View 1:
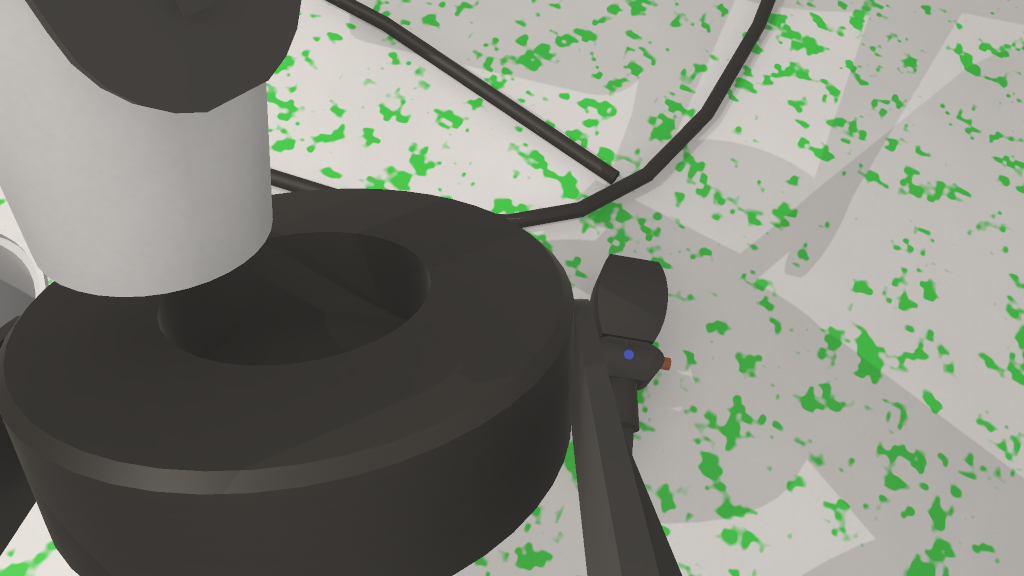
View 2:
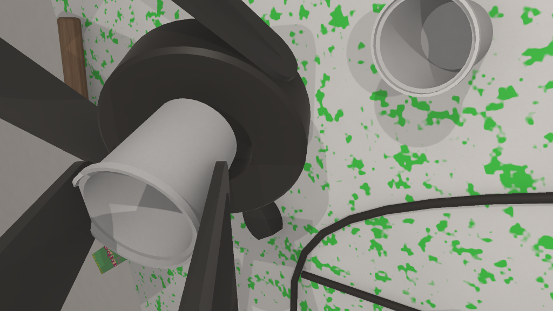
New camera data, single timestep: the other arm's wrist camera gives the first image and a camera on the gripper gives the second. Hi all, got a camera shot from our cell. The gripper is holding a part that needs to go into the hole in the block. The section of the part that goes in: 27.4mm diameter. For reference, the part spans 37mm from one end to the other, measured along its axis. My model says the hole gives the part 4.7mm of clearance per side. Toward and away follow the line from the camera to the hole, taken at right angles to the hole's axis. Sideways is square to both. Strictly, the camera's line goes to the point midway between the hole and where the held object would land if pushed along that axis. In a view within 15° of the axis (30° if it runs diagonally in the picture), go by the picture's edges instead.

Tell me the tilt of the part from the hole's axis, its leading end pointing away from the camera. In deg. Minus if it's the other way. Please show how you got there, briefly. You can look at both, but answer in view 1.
Leading end at (156, 226)
10 mm back along its center line: (139, 154)
If it were straight, that would be at (137, 149)
The difference has a component of 4.6 px towards the camera
At about 2.76 px/mm, that's 4.6 / 2.76 = 1.7 mm
Its rear end leans asin(1.7 / 10) = 10° that way, so its leading end points away from the camera
Answer: 10
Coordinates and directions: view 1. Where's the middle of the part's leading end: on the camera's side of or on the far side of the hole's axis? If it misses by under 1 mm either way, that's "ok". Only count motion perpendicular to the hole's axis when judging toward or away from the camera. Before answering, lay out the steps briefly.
View 1: leading end at (156, 226), hole at (297, 289)
View 2: leading end at (195, 136), hole at (201, 145)
Let g be the gap along the axis, d the offset away from view 1's camera, and s the offset to the right in view 1
s ≈ -15.5 mm
In view 1 it looks 10.2 mm out along the axis: 0.88 g + 0.47 d + 0.04 s = 10.2
In view 2 it looks -2.8 mm across the axis (right is positive): 1.0 d + 0.01 s = -2.8
Solving: g = 13.7 mm, d = -2.6 mm
Answer: Camera's side
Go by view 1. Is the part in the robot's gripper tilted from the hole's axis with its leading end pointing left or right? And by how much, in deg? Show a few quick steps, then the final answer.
Leading end at (156, 226)
10 mm back along its center line: (139, 154)
If it were straight, that would be at (137, 149)
The difference has a component of 2.5 px right
At about 9.34 px/mm, that's 2.5 / 9.34 = 0.3 mm
Its rear end leans asin(0.3 / 10) = 2° that way, so its leading end points left
Answer: Left, 2°
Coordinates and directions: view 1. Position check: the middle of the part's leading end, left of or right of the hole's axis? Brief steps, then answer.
Leading end at (156, 226), hole at (297, 289)
Gap along the axis ≈ 13.7 mm
Pushed straight in, it lands at (180, 322)
Its miss has a component of 121.2 px left
Scale that way ≈ 7.8 px/mm
Offset = 121.2 / 7.8 = 15.5 mm
Answer: Left
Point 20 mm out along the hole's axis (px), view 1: (275, 152)
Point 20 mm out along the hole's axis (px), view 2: (186, 185)
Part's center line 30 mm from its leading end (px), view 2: (147, 202)
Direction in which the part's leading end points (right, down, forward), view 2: [0.28, -0.61, 0.74]
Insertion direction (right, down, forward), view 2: [0.12, -0.65, 0.75]
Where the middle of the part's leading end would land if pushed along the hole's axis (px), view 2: (205, 111)
